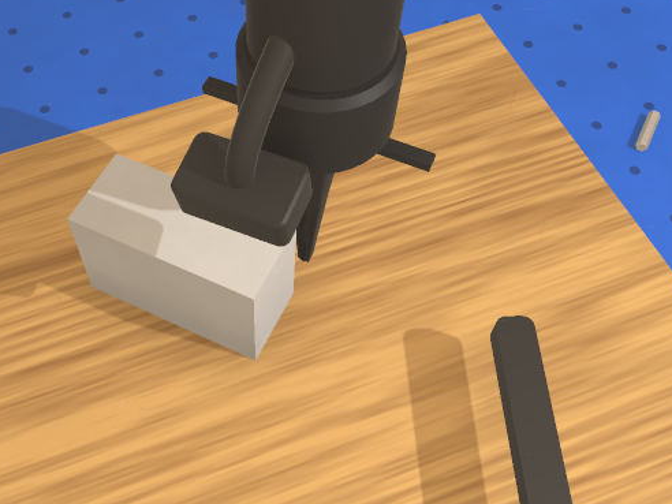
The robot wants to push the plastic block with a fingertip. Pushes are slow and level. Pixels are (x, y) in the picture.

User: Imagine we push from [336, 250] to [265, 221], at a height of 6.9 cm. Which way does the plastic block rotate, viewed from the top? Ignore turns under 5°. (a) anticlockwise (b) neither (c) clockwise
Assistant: a

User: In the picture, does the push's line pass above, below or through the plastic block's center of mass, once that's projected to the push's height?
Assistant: Above it

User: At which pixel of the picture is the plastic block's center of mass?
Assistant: [187, 258]

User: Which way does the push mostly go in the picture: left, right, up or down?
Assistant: left
